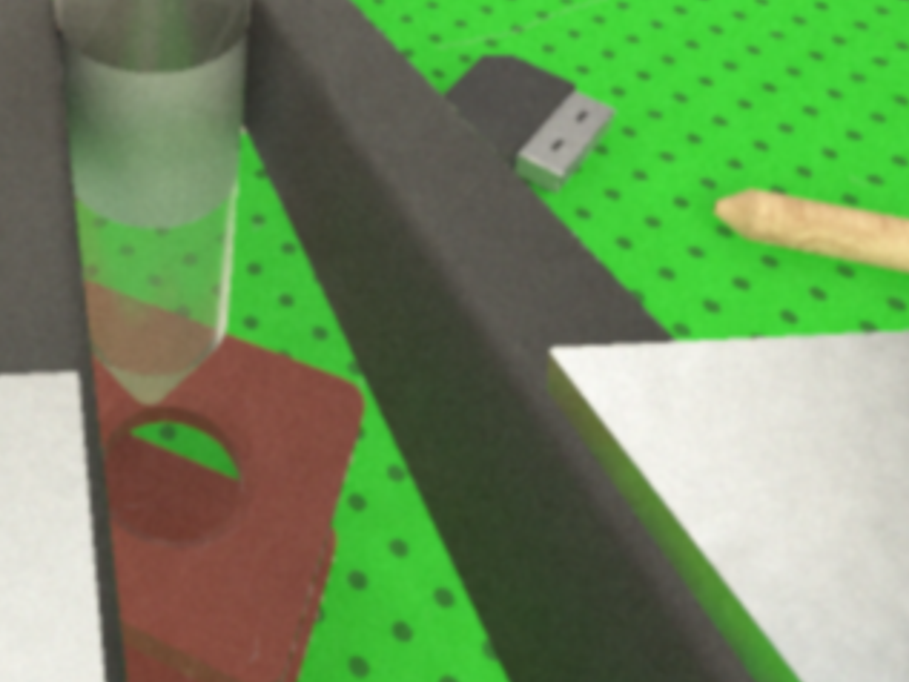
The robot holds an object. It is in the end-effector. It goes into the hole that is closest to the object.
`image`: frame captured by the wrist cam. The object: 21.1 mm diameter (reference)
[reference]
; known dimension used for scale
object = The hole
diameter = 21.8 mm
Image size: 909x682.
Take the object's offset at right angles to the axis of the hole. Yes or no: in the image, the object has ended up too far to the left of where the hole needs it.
Yes
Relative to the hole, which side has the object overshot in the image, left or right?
Left
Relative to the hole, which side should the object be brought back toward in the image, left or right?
Right
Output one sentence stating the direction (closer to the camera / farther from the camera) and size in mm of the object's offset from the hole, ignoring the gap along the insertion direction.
The object is 2 mm farther from the camera.
